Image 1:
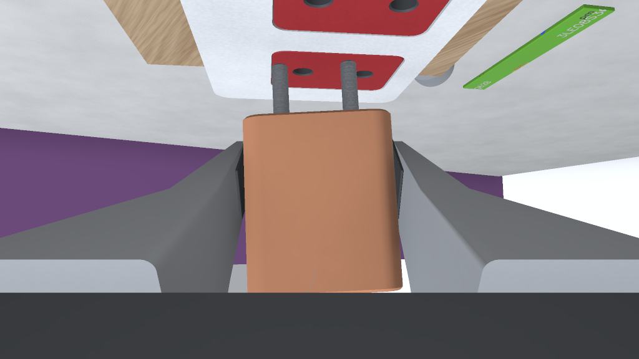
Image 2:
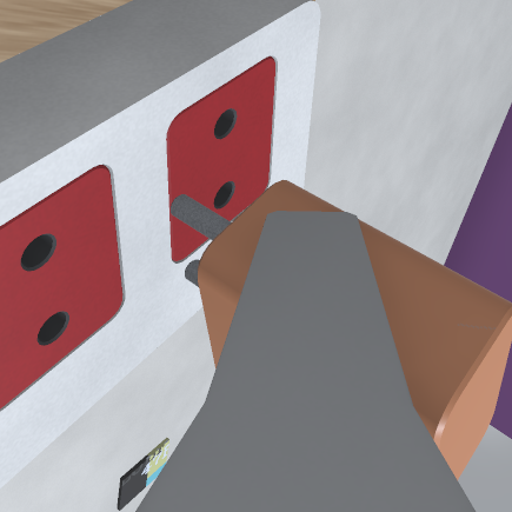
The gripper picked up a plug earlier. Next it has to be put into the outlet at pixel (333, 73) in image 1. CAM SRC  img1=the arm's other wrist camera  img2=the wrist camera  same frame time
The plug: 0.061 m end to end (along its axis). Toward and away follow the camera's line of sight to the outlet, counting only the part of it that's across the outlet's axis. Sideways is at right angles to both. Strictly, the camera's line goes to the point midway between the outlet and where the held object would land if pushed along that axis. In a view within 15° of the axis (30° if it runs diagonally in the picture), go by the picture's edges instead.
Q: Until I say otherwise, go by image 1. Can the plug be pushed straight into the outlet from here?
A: Not yet. Tilt the plug's tail end 3° left, pivoting on its tip. Twist it 7° clockwise, as seen from its tail end. Shift the plug 5.7 mm right and 15.8 mm farther from the camera. Then slide it straight in.
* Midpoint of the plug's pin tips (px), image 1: (313, 63)
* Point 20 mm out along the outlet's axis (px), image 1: (333, 135)
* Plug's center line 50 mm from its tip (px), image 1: (322, 245)
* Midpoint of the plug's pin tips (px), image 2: (184, 237)
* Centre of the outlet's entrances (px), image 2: (225, 160)
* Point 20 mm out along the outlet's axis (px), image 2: (304, 208)
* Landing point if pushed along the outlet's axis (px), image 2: (172, 229)
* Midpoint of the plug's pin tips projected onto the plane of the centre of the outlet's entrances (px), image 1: (313, 52)
